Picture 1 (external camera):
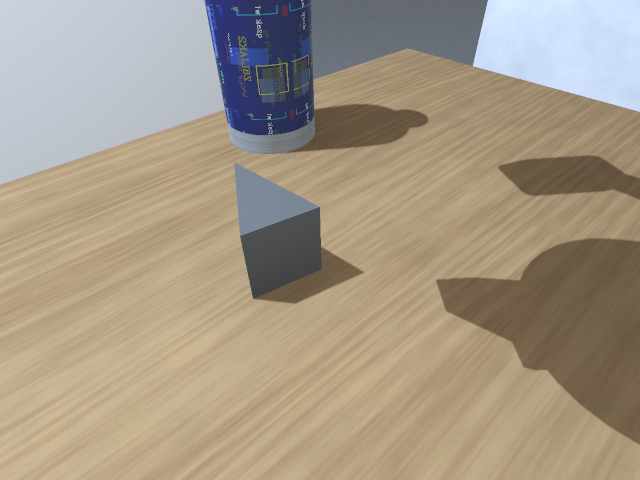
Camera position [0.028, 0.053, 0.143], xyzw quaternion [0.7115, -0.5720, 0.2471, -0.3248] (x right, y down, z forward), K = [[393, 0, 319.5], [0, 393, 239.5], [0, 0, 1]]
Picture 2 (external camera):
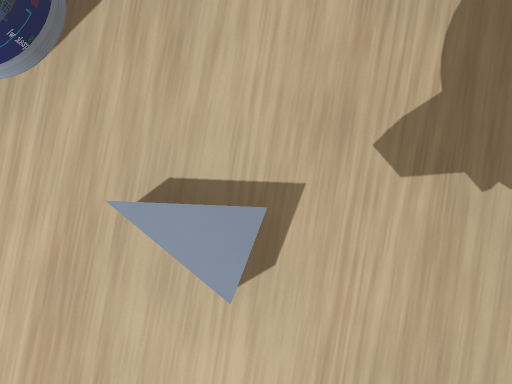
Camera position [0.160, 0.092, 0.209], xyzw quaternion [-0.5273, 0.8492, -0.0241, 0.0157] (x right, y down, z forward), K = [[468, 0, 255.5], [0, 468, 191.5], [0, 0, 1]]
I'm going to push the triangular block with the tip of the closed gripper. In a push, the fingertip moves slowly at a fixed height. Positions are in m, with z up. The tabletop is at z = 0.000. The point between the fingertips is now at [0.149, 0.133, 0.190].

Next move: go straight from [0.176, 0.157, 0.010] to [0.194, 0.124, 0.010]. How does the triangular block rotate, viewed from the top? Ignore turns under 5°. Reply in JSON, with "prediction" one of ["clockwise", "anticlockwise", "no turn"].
{"prediction": "clockwise"}
